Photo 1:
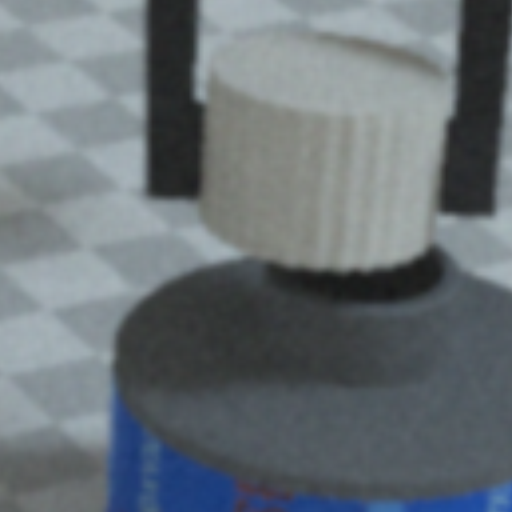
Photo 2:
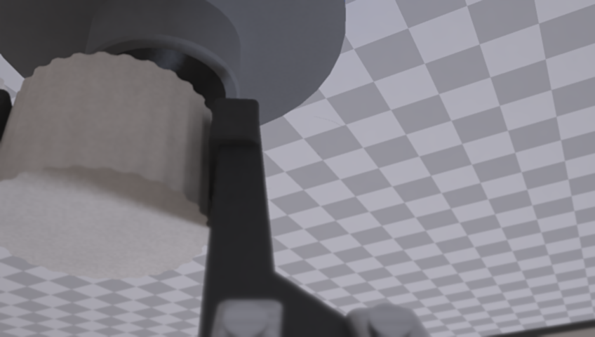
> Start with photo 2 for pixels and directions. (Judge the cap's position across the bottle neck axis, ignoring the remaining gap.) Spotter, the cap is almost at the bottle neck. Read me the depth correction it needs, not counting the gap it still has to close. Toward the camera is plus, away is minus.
+3 mm
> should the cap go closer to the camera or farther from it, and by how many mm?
closer to the camera, 3 mm
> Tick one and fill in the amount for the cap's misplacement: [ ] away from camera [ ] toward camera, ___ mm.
Away from camera, 3 mm
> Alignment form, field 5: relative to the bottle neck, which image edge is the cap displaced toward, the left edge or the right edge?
Left edge
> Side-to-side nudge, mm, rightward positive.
7 mm
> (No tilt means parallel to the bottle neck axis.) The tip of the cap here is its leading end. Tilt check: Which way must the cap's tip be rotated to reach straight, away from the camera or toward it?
The tip must be rotated 5° toward the camera.
